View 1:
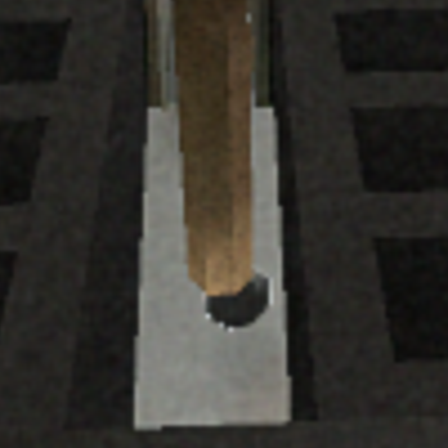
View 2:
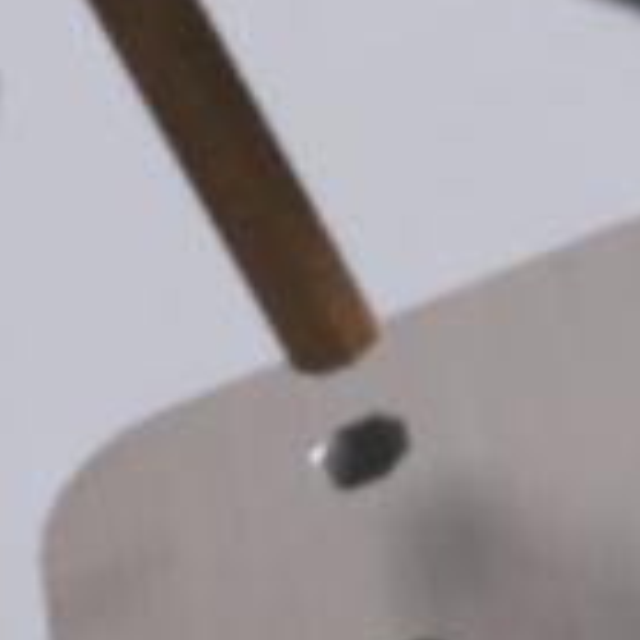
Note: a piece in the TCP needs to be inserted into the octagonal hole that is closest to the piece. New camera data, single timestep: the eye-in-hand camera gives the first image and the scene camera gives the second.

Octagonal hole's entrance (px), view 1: [236, 294]
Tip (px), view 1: [220, 265]
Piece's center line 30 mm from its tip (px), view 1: [213, 80]
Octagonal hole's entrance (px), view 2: [362, 451]
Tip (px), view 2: [337, 347]
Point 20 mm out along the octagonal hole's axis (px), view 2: [247, 268]
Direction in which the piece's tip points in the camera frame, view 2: [0.49, 0.80, 0.35]
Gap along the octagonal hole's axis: 1.0 cm
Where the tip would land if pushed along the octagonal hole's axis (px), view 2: [393, 439]
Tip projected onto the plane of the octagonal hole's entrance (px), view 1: [237, 317]

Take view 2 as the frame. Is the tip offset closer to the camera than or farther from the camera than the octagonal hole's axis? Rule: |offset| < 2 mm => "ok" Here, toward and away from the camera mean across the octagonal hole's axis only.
ok

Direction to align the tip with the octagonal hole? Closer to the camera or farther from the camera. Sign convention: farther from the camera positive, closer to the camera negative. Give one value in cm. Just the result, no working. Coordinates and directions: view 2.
0.1

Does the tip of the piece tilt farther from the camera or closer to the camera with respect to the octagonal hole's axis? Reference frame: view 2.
Closer

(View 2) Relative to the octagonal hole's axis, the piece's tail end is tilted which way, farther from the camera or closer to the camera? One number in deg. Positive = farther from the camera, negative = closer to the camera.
9

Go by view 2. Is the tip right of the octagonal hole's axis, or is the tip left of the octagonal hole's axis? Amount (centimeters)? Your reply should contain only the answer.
Right, 0.2 cm

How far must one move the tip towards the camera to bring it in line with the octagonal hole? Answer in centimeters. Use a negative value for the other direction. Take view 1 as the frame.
-0.2
